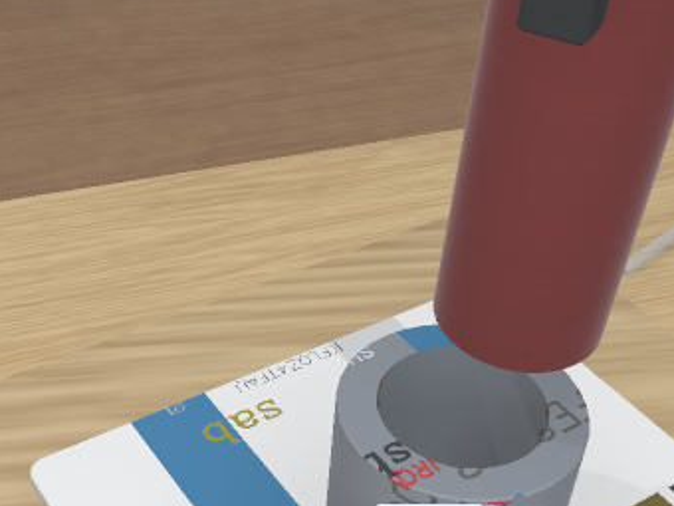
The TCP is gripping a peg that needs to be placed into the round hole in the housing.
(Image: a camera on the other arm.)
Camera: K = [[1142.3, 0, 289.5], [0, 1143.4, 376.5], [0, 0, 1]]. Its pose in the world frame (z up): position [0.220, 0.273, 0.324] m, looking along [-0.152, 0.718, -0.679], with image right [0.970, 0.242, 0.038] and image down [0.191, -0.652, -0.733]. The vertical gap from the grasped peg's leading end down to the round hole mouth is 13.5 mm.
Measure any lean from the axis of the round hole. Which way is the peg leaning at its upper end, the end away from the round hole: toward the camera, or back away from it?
Toward the camera
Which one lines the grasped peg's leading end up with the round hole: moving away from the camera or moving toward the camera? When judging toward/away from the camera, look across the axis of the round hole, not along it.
toward
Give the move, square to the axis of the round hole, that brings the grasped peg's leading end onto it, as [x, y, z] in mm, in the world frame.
[-6.0, -8.5, 0.0]
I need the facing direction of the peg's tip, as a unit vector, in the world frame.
[-0.02, 0.05, -1.00]
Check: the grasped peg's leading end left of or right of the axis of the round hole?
right
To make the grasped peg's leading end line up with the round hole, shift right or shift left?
left
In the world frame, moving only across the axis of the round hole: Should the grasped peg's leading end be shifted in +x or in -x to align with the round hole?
-x
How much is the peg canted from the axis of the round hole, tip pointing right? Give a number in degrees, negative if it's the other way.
-1.3
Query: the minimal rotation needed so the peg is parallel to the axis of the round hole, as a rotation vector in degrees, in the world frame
[-3, -1, 0]
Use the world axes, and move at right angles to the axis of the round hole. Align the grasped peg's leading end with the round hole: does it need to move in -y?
yes
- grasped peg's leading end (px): (515,320)
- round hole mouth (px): (462,404)
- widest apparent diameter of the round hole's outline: 174 px
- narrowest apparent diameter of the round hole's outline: 118 px
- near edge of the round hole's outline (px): (448,465)
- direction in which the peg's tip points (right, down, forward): [-0.05, 0.70, 0.72]
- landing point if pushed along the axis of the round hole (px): (502,379)
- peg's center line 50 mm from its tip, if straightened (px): (577,46)
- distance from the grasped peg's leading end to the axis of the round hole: 10.4 mm
